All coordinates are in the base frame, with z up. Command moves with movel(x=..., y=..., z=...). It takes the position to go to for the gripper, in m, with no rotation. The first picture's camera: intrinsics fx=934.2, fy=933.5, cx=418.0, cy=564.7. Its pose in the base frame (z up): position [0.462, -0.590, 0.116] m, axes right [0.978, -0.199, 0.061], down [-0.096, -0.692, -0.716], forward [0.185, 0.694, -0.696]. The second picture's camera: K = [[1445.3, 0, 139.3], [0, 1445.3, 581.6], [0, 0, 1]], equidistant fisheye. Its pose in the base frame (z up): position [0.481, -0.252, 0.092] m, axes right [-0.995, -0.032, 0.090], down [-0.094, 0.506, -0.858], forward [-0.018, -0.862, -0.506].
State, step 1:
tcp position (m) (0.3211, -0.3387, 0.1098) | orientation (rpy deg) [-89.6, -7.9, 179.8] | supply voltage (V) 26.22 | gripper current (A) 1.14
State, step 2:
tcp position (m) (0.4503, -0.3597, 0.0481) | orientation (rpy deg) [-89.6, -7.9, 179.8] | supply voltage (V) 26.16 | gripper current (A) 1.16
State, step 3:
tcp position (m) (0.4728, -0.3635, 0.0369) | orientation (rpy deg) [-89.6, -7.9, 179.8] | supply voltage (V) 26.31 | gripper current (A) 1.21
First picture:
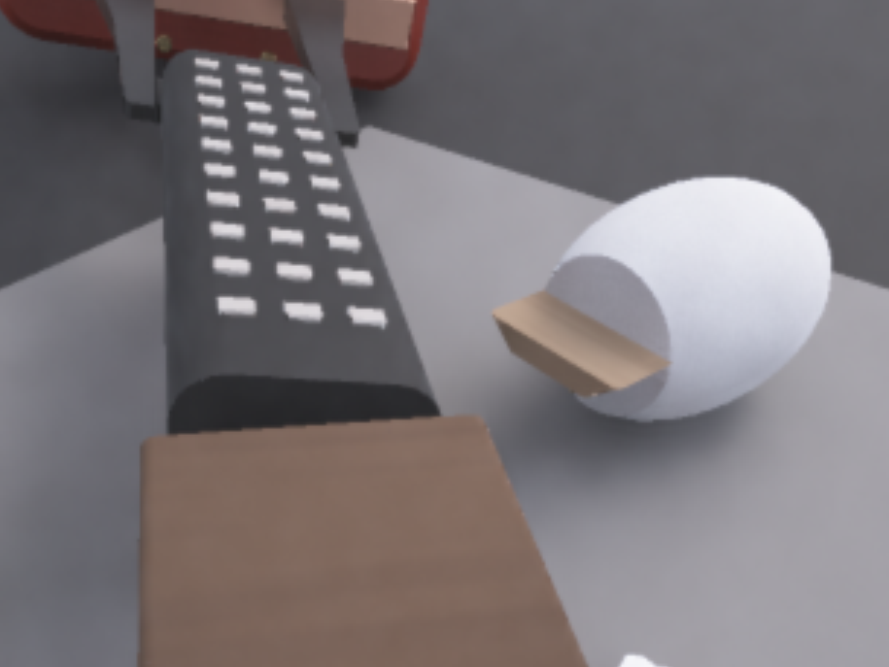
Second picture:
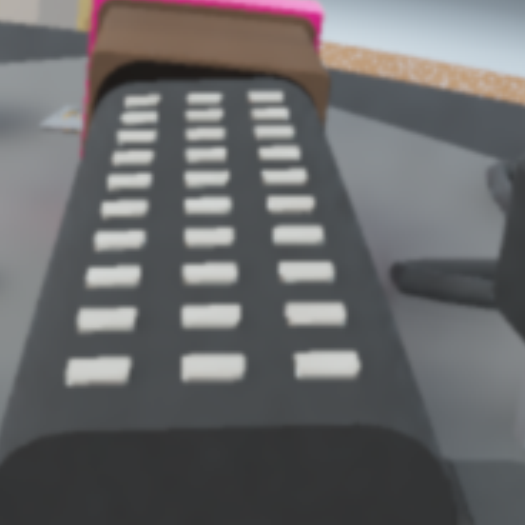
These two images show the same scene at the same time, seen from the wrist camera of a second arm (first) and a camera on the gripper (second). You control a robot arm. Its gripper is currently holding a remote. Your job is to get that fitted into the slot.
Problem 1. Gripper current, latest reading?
1.21 A
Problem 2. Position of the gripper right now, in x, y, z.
(0.4728, -0.3635, 0.0369)
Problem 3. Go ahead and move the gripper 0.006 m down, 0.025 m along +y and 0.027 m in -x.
movel(x=0.4458, y=-0.3385, z=0.0309)
